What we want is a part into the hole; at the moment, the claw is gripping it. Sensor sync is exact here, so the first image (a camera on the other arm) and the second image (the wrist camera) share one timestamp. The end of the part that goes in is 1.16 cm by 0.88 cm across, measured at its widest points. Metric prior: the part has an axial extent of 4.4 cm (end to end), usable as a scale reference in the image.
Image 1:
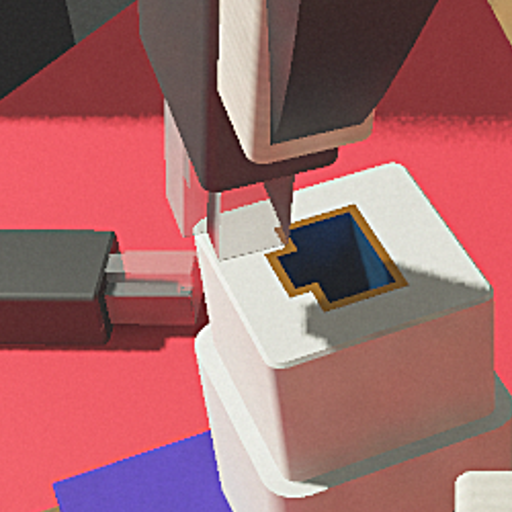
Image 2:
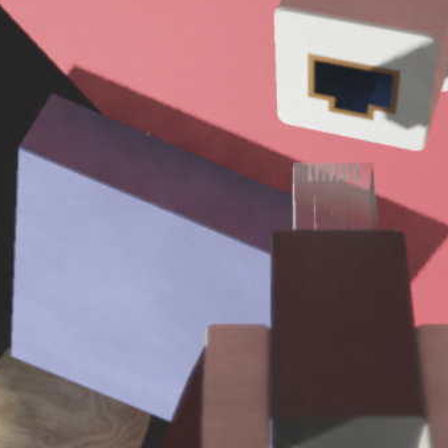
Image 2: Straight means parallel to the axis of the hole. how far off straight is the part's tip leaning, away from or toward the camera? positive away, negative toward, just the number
+6°
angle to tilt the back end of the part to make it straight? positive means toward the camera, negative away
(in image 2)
-6°
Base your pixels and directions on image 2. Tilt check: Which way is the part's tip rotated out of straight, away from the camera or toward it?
The tip is rotated 6° away from the camera.
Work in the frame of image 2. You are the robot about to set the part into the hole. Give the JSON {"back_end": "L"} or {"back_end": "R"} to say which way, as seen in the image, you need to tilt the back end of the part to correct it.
{"back_end": "L"}
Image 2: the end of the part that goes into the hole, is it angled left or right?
left
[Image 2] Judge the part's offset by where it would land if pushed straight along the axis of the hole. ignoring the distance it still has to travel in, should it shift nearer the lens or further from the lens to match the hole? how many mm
nearer the lens, 9.5 mm
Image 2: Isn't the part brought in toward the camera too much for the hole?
No
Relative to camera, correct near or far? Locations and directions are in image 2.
Near
